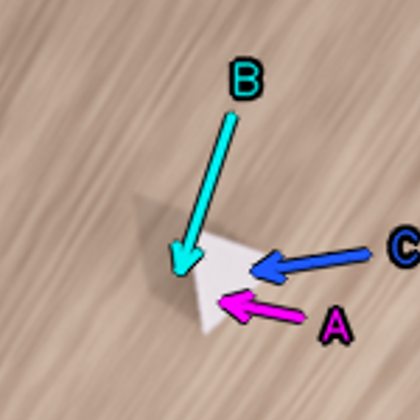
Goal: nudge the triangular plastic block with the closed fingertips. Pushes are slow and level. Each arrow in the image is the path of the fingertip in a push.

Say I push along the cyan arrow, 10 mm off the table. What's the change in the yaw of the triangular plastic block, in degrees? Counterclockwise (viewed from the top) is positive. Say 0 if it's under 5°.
68
